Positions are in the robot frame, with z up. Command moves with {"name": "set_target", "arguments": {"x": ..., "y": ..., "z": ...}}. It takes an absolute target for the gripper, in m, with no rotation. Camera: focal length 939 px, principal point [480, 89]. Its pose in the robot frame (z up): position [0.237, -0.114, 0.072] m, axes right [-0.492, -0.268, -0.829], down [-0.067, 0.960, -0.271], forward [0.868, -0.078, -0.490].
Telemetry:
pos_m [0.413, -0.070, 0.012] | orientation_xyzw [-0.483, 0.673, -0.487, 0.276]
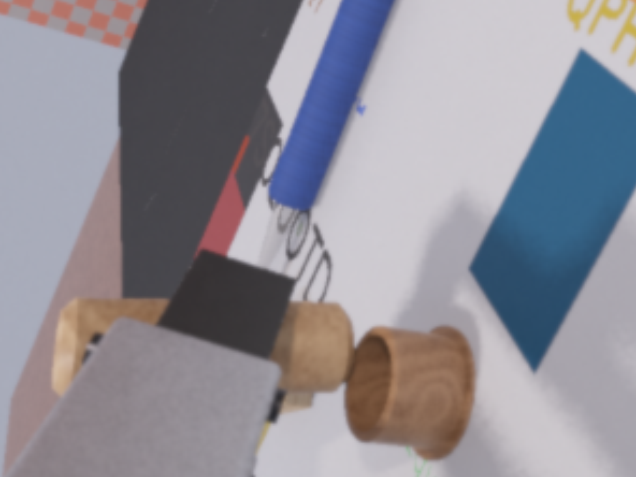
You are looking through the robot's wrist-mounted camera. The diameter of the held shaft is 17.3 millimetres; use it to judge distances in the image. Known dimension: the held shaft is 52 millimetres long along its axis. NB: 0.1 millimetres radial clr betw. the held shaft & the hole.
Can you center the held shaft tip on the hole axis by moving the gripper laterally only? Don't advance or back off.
{"name": "set_target", "arguments": {"x": 0.401, "y": -0.067, "z": 0.012}}
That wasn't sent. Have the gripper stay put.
{"name": "set_target", "arguments": {"x": 0.413, "y": -0.070, "z": 0.012}}
